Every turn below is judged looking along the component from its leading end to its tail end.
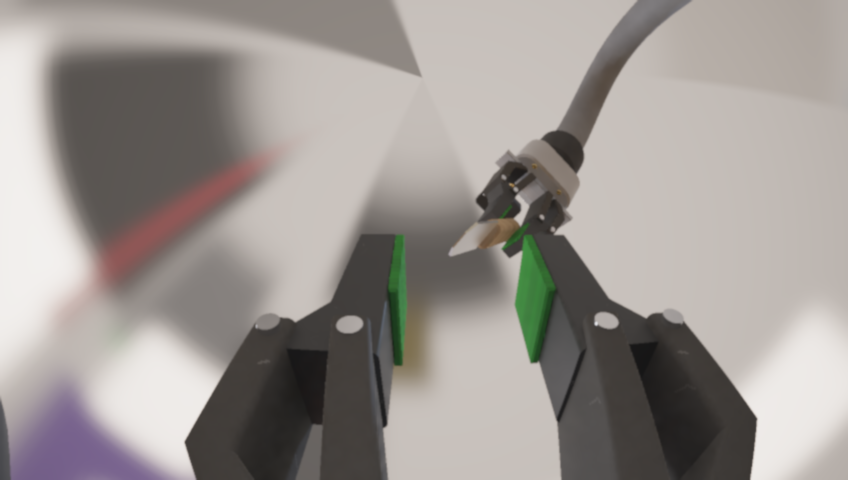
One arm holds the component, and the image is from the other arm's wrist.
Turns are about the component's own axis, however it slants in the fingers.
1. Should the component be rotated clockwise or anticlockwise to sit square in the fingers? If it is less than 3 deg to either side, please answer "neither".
Clockwise
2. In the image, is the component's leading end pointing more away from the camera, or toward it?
Toward
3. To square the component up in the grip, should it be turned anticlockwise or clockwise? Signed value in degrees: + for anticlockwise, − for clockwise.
-6
